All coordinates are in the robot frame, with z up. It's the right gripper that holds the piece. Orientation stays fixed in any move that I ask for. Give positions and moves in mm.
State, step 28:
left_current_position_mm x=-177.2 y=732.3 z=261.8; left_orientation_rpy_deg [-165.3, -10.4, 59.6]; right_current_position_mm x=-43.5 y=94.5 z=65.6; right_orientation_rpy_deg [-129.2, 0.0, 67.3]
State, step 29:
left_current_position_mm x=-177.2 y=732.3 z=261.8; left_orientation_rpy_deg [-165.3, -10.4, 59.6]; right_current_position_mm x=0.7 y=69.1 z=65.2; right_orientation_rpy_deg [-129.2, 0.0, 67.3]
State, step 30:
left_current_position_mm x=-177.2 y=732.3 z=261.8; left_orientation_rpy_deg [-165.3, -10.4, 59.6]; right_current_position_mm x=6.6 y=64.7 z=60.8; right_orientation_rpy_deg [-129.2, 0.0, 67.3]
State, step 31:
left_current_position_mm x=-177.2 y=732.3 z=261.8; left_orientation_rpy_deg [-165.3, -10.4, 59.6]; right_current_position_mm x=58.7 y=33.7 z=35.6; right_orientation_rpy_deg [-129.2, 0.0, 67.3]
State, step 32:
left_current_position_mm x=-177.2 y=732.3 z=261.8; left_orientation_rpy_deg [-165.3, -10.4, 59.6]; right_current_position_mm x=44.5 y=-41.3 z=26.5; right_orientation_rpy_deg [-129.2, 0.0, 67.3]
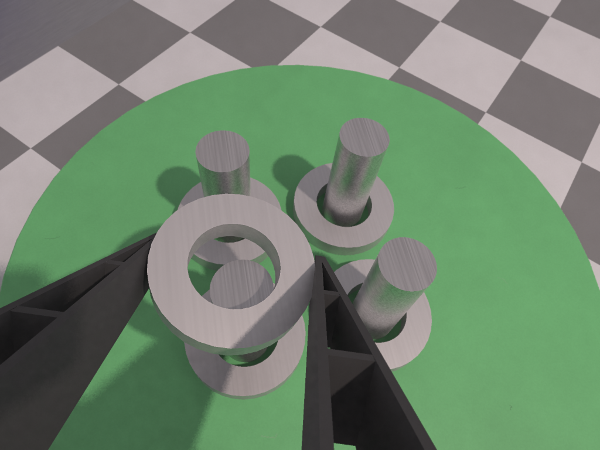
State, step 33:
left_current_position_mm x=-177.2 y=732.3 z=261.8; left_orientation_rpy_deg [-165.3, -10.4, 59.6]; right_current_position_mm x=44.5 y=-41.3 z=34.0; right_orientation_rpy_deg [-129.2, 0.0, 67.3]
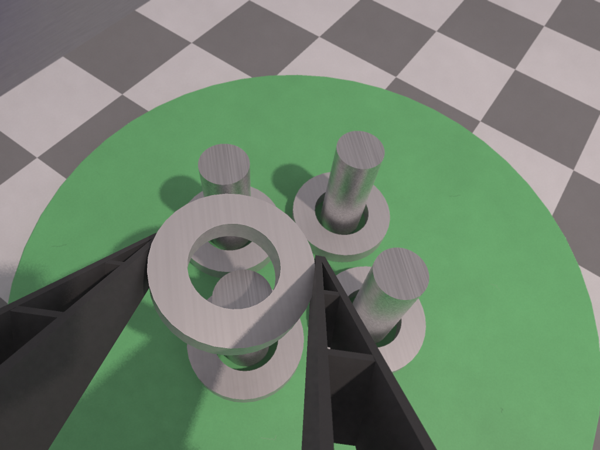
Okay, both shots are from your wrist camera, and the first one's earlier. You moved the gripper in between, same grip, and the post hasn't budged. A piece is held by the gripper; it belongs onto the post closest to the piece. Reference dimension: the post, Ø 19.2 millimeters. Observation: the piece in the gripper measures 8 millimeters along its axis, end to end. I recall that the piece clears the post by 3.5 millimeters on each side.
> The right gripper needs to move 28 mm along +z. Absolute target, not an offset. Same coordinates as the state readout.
x=44.5 y=-41.3 z=62.0
